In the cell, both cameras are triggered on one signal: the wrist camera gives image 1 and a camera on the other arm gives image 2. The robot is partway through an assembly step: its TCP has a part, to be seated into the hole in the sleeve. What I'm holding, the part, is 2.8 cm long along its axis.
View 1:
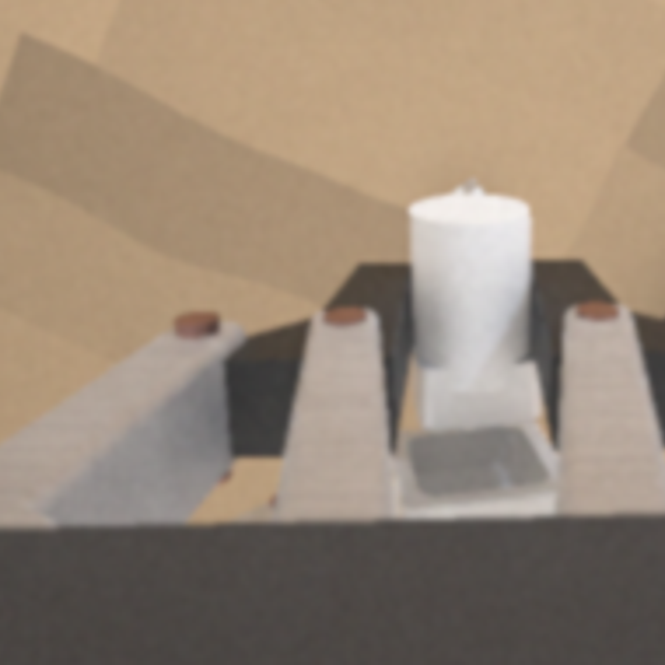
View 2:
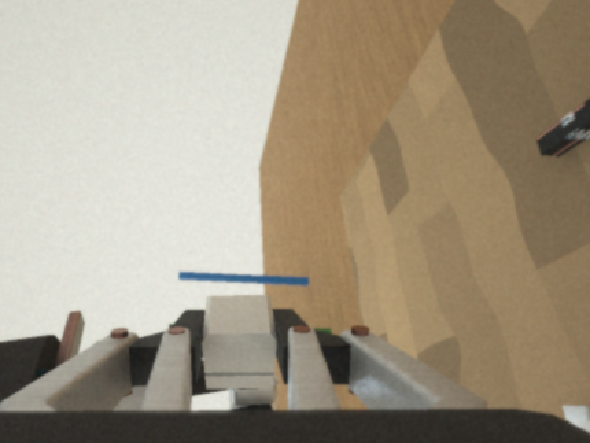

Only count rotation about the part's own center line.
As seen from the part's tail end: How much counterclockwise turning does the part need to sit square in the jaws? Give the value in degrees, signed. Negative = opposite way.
-8.1

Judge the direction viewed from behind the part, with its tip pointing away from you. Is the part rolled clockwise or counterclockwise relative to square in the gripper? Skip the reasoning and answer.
counterclockwise

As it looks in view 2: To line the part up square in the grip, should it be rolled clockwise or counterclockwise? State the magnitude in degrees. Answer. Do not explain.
8.1 deg counterclockwise

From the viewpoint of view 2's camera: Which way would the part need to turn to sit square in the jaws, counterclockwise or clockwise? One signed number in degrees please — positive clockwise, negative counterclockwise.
-8.1
